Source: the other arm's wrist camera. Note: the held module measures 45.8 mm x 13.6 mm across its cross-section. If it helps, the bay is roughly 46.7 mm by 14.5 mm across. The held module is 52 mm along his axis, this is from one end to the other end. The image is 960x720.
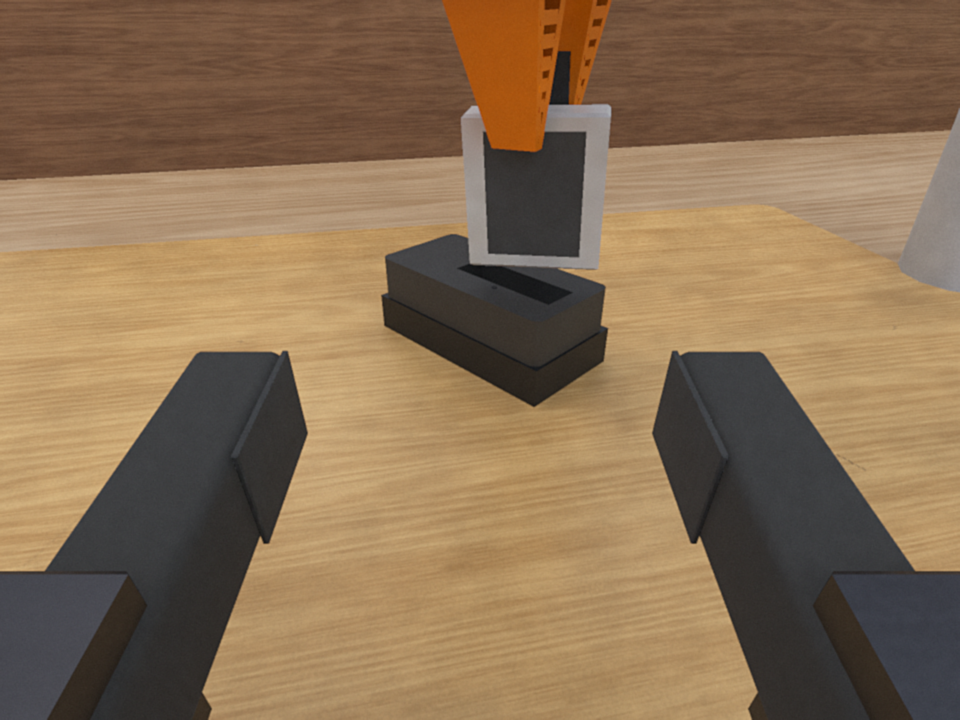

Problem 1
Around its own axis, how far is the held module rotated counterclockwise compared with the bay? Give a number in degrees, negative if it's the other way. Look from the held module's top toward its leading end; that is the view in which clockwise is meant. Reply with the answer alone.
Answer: 33
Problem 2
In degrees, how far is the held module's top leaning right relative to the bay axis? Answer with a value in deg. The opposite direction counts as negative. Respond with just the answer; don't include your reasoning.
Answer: -2
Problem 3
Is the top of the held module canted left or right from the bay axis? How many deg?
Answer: left, 2 degrees
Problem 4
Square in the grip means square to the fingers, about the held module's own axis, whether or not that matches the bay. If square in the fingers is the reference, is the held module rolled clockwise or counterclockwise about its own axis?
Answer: counterclockwise
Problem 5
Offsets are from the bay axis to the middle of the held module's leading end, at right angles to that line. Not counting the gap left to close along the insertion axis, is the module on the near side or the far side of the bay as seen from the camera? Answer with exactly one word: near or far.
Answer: near
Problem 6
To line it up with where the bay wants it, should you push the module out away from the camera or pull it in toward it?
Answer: Push out
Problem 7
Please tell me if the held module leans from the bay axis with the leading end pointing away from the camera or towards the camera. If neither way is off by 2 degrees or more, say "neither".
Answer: away
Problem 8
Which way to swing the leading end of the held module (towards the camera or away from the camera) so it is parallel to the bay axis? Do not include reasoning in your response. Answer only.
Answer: towards
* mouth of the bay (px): [512, 279]
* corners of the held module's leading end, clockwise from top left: [479, 251], [596, 256], [595, 270], [473, 264]
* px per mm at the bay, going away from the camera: 1.1
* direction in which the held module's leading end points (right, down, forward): [0.05, 0.82, 0.58]
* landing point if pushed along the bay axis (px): [533, 284]
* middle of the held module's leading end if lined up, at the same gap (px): [513, 256]
